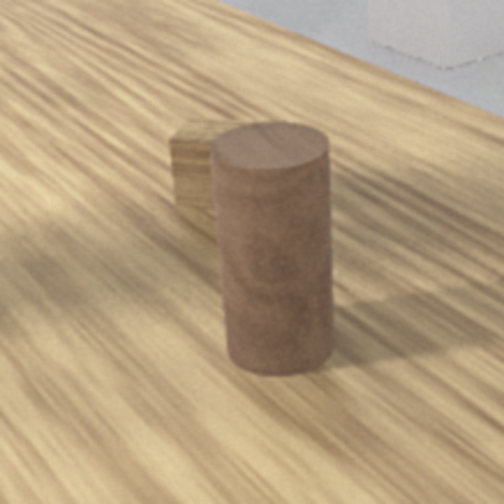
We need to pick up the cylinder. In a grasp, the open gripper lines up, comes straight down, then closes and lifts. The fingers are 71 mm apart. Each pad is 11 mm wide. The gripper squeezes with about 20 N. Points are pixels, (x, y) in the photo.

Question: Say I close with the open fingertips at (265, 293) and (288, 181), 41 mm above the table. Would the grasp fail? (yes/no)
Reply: no
